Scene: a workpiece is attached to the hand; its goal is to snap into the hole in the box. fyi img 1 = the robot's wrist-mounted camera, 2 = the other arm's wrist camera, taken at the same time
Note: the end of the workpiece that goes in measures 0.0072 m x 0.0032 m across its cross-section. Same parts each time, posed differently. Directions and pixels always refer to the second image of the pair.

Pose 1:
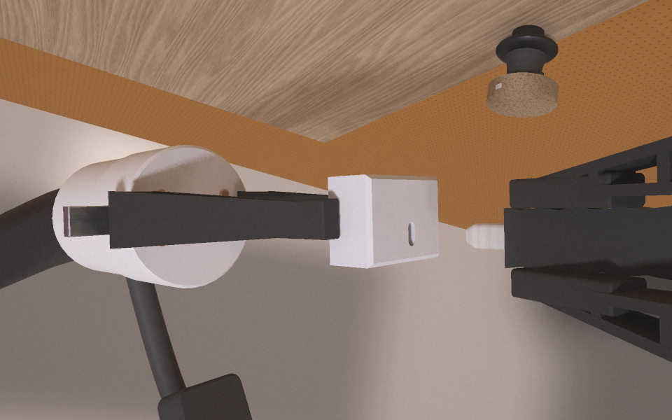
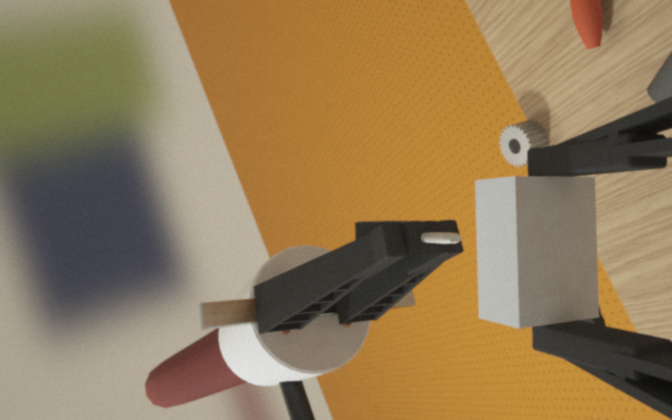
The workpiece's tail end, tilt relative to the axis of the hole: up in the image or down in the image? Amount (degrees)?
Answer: 0°

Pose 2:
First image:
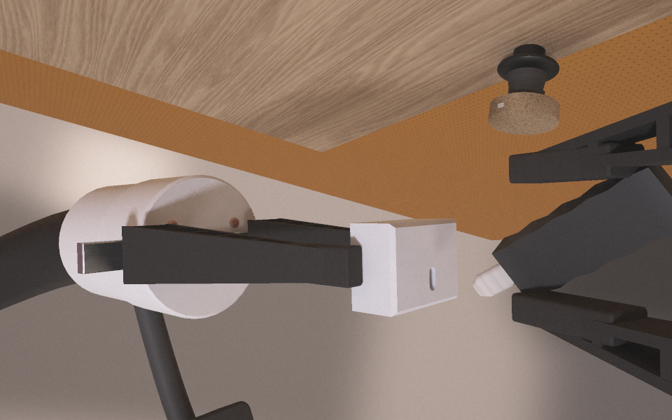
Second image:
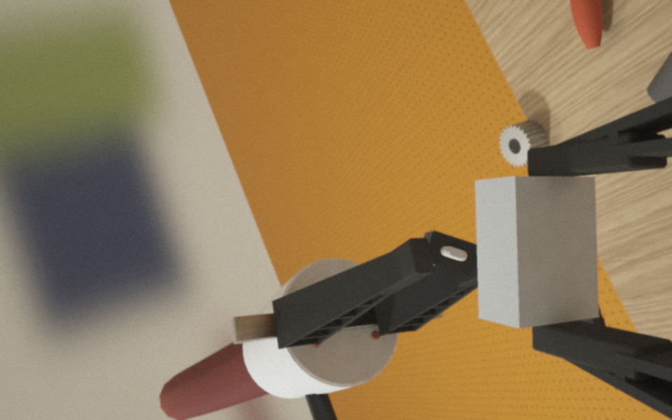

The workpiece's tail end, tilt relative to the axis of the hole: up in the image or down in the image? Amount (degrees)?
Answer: 0°

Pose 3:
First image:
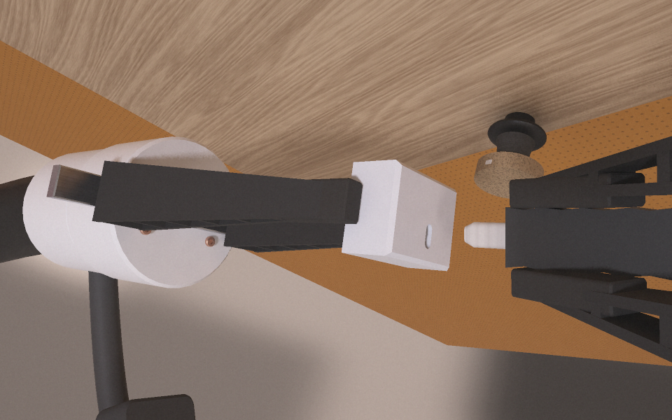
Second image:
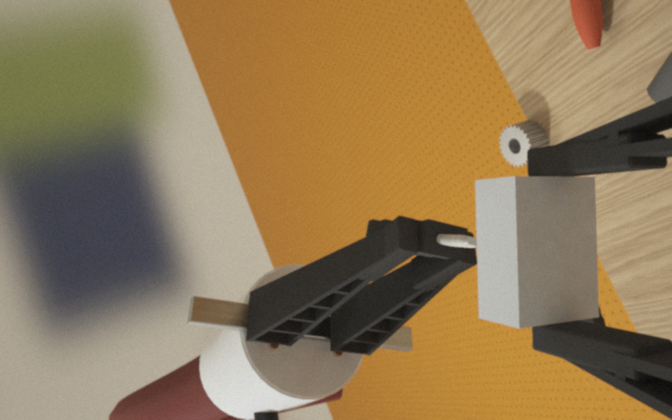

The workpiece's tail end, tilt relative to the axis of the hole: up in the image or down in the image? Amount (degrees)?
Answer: 0°

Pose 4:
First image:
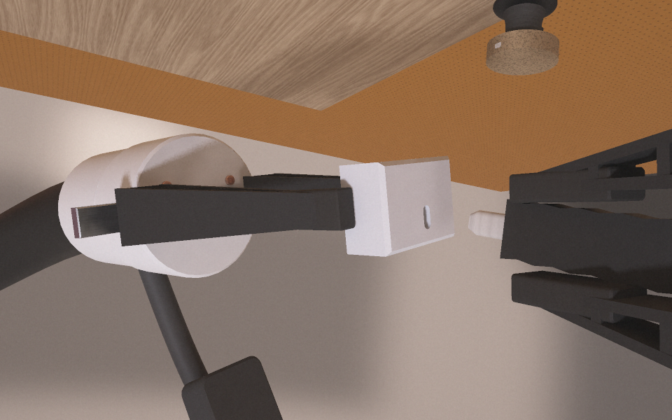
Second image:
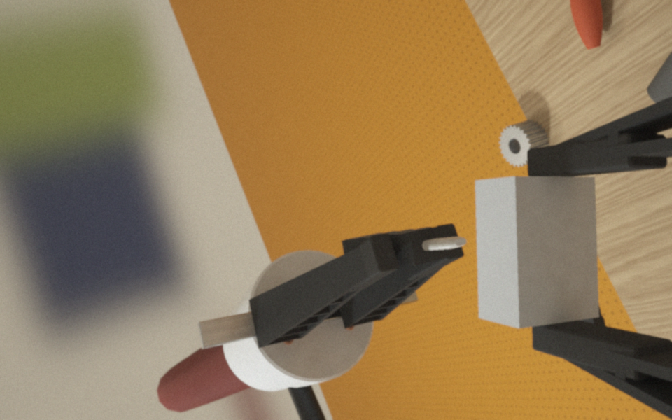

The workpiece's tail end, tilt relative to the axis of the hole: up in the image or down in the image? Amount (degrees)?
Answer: Down, 6°

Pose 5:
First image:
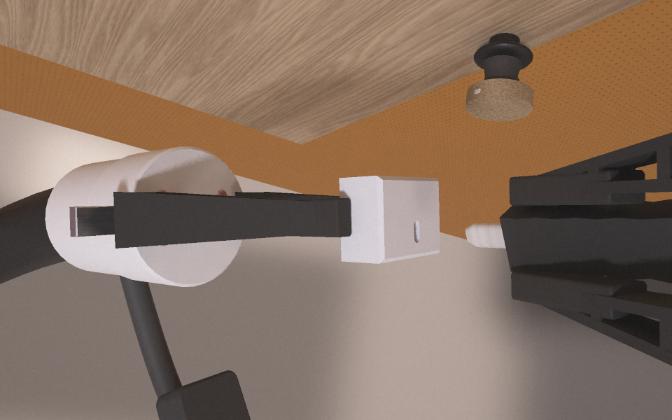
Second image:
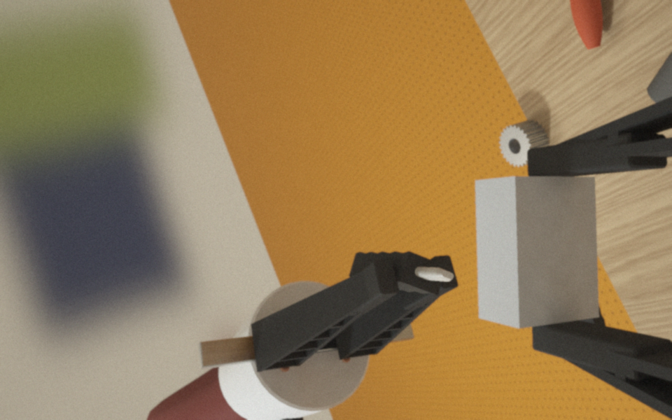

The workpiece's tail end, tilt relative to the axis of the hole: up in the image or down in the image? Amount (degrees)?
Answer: Down, 3°

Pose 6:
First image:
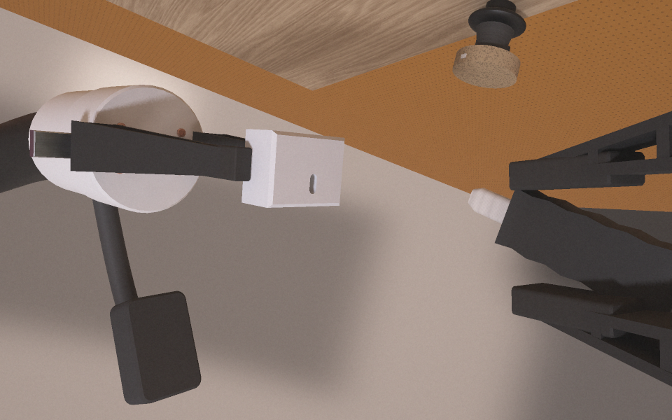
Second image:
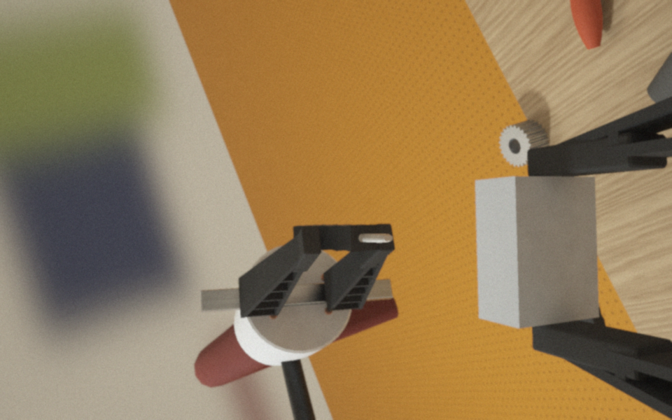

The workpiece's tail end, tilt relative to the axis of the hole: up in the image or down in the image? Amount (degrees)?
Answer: Down, 1°
